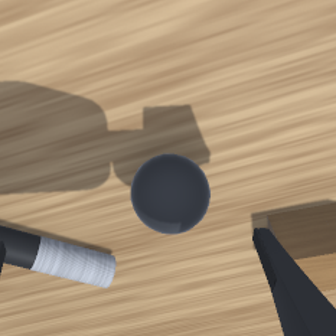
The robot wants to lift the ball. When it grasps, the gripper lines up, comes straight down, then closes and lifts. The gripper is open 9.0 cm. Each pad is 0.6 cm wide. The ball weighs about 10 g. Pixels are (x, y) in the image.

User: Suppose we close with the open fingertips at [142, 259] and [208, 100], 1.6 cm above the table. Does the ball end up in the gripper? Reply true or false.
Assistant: true
